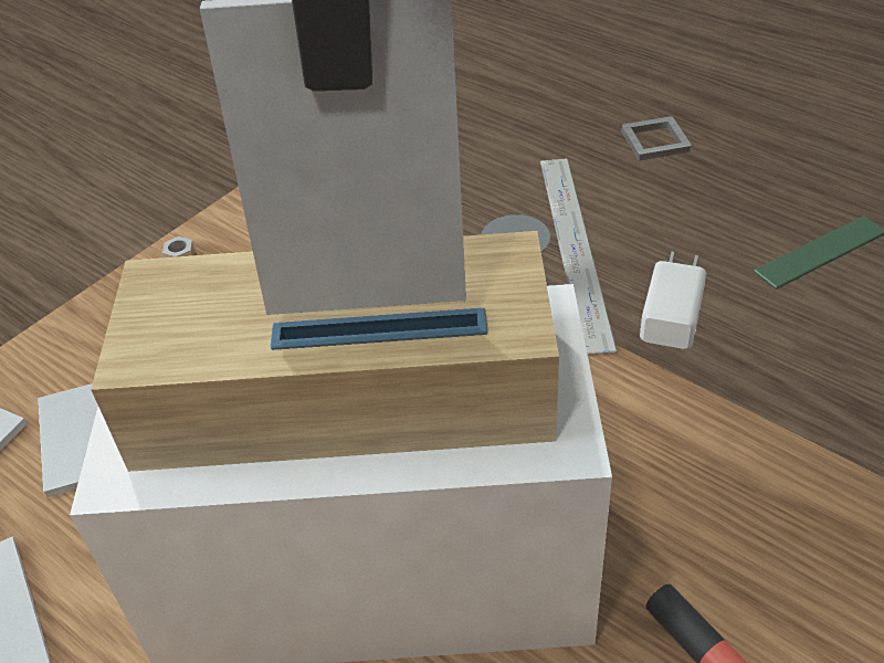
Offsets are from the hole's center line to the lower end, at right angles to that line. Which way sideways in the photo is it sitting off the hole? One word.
left
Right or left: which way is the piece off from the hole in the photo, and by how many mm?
Left, 2.7 mm
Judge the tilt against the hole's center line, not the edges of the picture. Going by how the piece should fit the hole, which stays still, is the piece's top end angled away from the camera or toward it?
The top end is angled 4.2 degrees away from the camera.
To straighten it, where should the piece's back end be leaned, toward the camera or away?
It should be leaned toward the camera.
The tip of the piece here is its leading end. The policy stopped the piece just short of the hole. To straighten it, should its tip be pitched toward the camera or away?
Its tip should be pitched away from the camera.
